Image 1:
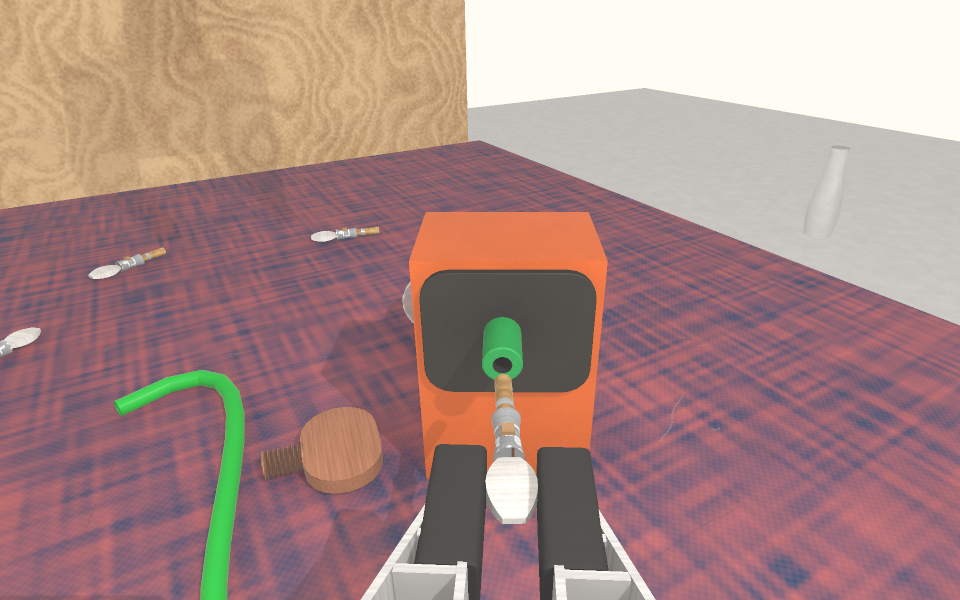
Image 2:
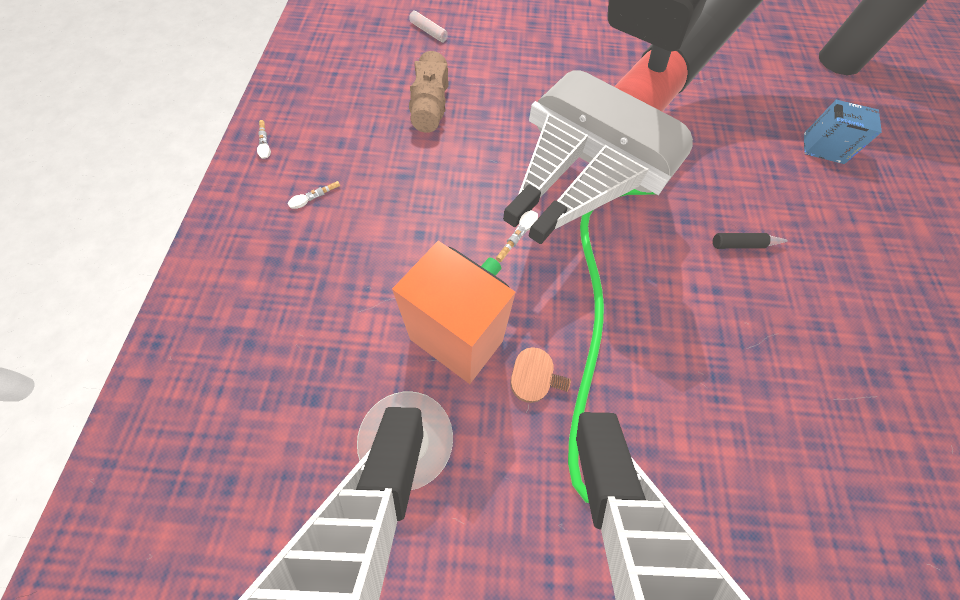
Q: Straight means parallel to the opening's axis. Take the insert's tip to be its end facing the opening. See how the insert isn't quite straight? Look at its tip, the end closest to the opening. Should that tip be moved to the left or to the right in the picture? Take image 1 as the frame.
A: Right

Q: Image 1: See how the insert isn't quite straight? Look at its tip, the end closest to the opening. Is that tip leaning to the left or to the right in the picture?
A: Left

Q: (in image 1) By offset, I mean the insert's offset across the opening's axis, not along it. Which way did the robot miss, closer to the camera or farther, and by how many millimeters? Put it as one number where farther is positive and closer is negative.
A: +1.6 mm

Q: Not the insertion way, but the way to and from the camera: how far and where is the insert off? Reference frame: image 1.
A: 1.6 mm too far from the camera
